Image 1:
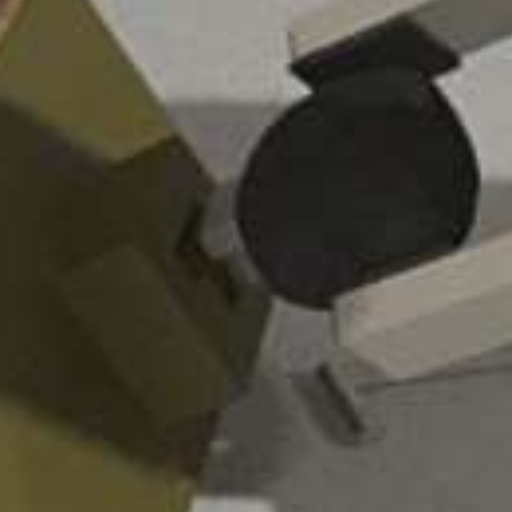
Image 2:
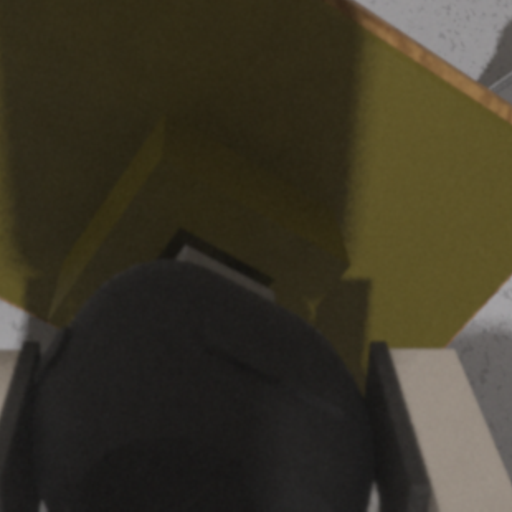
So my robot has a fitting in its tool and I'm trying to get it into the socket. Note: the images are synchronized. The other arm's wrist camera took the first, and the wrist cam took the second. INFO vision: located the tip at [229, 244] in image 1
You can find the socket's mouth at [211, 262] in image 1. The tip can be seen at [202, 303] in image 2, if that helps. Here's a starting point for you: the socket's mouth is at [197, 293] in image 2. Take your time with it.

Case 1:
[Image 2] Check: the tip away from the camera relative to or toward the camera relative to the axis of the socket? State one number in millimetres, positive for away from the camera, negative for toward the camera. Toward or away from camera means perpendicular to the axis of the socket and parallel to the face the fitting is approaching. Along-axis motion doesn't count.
-1
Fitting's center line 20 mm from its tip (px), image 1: [366, 187]
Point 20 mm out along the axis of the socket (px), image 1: [346, 206]
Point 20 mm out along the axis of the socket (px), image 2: [197, 417]
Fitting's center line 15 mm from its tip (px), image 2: [203, 396]
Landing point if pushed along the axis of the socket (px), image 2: [202, 284]
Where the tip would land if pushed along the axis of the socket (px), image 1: [205, 255]

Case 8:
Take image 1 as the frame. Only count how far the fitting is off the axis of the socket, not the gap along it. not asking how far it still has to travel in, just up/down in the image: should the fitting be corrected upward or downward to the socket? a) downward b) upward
a

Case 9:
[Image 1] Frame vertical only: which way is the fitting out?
Toward the top
